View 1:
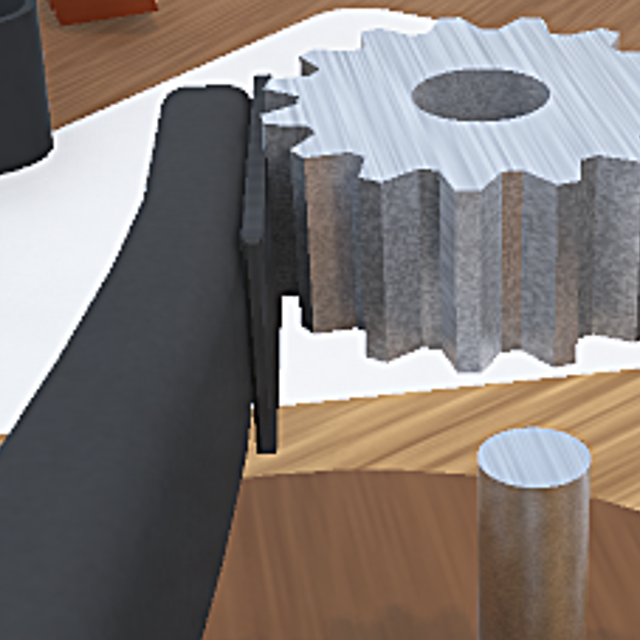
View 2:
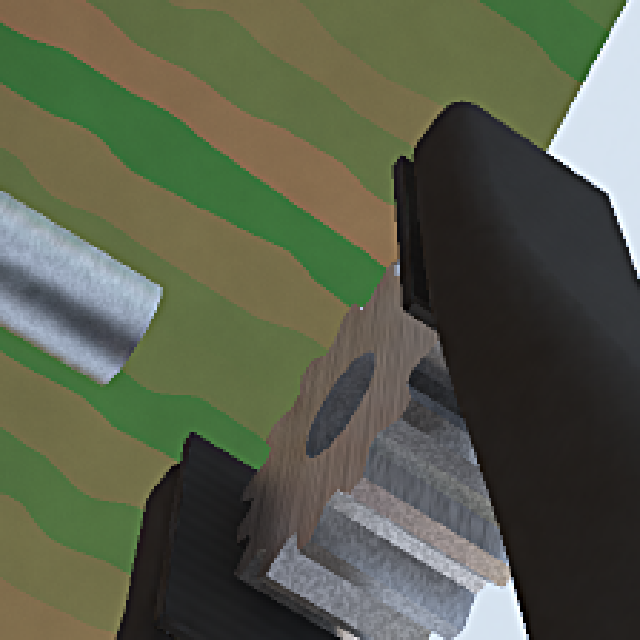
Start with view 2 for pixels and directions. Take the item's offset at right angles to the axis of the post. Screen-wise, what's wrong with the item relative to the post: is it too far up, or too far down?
It's too far up on the screen.
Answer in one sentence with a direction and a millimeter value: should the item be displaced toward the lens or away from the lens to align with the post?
It should be displaced 1.4 mm away from the lens.
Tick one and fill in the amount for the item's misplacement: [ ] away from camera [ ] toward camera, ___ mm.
Toward camera, 1.4 mm
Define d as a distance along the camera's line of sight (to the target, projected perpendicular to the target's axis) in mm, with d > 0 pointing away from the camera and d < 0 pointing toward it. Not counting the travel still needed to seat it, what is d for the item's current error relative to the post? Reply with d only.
-1.4
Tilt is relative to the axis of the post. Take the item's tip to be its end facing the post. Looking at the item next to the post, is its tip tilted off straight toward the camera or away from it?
Its tip is tilted off away from the camera.
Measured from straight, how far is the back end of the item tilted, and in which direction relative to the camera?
2°, toward the camera
